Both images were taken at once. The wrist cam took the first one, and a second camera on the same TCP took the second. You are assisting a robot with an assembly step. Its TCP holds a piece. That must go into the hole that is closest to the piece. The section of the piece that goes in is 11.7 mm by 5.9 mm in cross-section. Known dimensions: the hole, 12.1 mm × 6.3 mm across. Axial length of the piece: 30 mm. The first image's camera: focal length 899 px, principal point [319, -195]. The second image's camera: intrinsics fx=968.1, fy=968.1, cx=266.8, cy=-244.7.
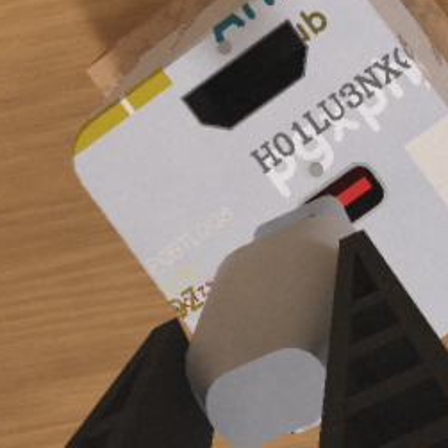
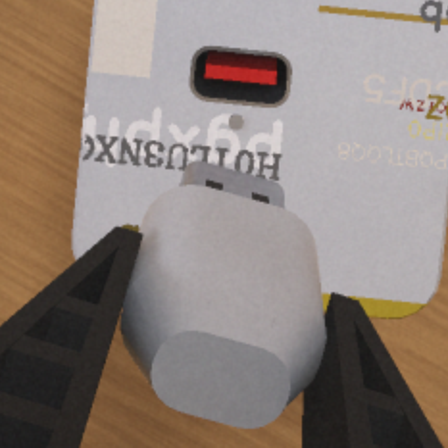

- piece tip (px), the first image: [303, 231]
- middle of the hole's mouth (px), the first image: [341, 203]
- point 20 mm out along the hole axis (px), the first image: [336, 281]
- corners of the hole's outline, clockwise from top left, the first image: [294, 209], [362, 160], [389, 196], [320, 245]
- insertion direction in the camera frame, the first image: [0.06, -0.02, 1.00]
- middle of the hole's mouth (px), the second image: [240, 76]
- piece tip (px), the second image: [230, 194]
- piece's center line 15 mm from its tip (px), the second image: [226, 273]
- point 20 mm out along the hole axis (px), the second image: [233, 143]
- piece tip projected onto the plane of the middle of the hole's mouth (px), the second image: [237, 125]
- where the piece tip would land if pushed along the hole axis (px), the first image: [312, 167]

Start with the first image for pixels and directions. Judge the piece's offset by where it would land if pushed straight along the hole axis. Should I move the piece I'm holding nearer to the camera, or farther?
I should move it farther.

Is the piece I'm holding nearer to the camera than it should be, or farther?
It's nearer than it should be.

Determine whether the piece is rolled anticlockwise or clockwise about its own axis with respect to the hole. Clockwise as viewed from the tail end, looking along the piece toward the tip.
clockwise

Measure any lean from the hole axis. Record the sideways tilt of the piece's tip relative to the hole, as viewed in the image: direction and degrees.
Right, 2°

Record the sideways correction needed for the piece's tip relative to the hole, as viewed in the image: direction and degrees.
Left, 2°

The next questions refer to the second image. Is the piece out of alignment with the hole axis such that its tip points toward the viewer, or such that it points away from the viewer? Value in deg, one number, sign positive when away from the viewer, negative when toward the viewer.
-1
